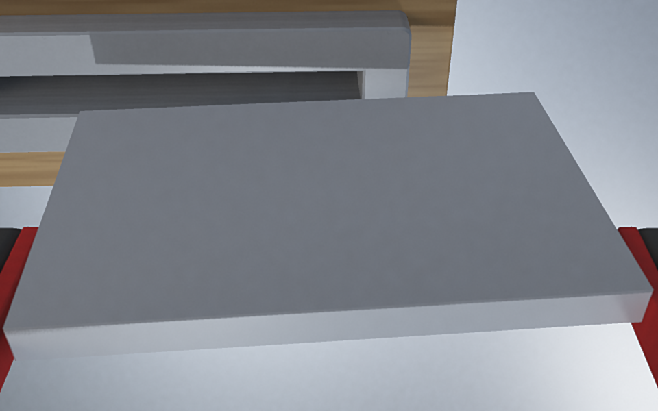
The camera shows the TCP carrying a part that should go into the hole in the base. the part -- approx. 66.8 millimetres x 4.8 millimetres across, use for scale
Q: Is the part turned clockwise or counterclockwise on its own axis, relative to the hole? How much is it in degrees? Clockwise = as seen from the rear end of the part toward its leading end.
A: 0°
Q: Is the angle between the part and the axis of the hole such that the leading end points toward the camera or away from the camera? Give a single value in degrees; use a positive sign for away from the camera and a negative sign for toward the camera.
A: 1
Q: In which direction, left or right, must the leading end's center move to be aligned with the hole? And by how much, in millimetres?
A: Left, 25.5 mm
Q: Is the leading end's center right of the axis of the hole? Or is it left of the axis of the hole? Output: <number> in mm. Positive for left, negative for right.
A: -25.5
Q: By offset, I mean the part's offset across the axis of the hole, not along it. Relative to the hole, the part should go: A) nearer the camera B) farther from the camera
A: B
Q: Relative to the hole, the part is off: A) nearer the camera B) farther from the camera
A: A
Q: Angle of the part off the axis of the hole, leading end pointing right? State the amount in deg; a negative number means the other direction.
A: -3
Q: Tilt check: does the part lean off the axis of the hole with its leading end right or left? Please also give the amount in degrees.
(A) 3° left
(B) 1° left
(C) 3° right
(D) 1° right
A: A
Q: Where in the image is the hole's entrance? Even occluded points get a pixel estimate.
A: (144, 94)
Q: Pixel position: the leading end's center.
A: (311, 114)
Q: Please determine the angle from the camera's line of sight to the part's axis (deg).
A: 31°
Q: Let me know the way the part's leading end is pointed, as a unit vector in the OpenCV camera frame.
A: [-0.08, -0.61, 0.79]
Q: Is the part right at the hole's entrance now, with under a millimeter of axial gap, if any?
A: No
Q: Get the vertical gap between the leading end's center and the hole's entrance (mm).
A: 8.3 mm
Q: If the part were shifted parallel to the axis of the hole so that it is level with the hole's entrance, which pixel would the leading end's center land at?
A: (310, 87)
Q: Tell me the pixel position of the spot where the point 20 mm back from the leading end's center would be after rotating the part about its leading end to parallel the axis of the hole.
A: (313, 197)
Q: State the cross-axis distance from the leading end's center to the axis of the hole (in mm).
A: 26.3 mm
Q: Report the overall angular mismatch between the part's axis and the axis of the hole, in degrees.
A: 3°
